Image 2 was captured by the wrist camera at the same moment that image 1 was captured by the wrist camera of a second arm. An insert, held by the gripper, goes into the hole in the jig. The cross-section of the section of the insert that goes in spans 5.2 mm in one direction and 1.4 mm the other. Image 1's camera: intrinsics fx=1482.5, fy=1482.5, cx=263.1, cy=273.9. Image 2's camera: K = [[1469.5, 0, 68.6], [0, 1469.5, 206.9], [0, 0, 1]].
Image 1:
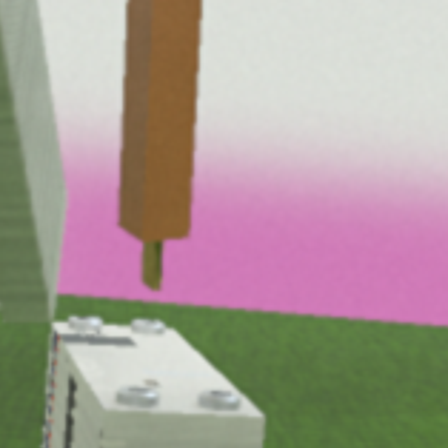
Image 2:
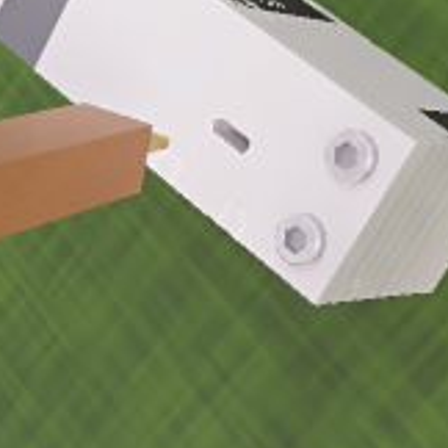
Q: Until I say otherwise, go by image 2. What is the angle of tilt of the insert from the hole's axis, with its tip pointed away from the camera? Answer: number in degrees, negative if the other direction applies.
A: 7
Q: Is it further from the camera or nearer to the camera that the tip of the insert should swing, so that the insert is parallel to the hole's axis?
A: nearer
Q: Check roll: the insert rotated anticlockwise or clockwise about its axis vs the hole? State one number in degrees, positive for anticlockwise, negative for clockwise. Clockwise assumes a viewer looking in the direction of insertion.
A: 16
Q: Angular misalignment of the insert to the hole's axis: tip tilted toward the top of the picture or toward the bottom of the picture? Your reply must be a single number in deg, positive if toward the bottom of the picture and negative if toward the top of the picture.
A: -9
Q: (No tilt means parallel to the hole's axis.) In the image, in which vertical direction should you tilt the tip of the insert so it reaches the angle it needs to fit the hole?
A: Down
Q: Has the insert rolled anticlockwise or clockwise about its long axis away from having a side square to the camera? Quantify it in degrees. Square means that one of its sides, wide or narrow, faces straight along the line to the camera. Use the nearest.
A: clockwise, 29°
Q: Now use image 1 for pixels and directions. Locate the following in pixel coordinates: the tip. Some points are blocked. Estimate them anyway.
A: [150, 286]
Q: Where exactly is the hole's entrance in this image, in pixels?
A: [151, 382]
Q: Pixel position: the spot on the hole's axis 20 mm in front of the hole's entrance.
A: [163, 250]
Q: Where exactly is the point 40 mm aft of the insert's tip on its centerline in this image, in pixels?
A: [163, 18]
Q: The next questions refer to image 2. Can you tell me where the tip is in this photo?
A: [150, 136]
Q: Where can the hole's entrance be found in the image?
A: [230, 135]
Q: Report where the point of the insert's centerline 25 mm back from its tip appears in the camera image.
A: [27, 169]
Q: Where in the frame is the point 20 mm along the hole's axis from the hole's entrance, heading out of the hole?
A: [129, 129]
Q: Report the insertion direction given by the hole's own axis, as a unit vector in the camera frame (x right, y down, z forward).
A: [0.64, -0.01, 0.77]
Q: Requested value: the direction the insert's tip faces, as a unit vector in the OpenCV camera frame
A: [0.54, -0.17, 0.82]
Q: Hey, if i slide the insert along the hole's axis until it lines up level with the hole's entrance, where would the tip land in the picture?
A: [221, 140]
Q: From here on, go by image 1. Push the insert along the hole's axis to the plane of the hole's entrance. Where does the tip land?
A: [142, 381]
